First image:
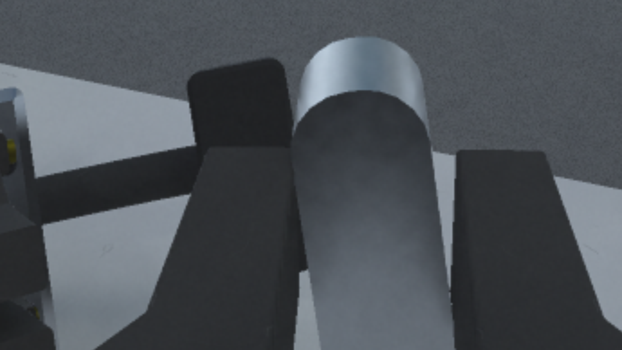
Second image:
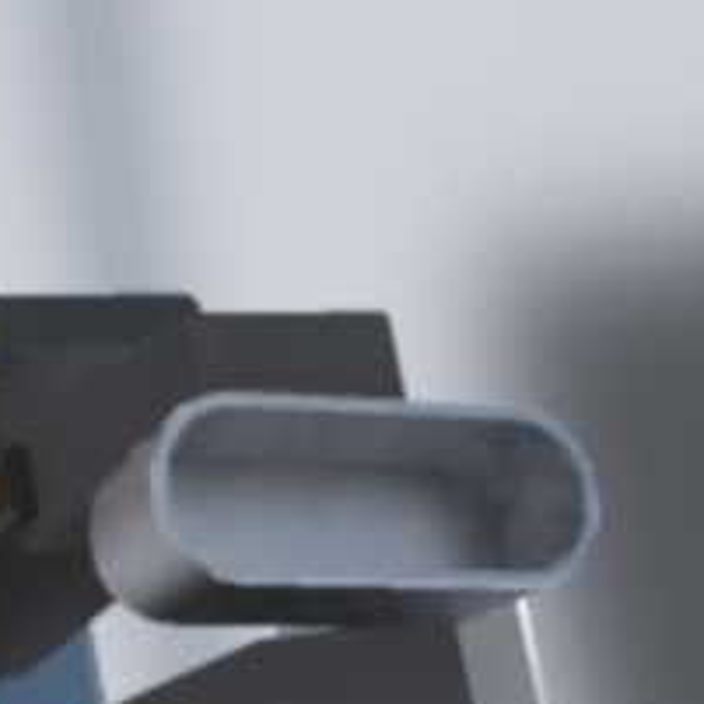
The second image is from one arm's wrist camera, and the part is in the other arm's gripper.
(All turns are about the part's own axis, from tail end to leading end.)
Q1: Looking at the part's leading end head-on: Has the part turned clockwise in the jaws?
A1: Yes
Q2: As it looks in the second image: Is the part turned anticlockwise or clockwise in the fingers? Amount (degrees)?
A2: 8 deg clockwise
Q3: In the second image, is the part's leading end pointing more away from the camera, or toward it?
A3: Toward
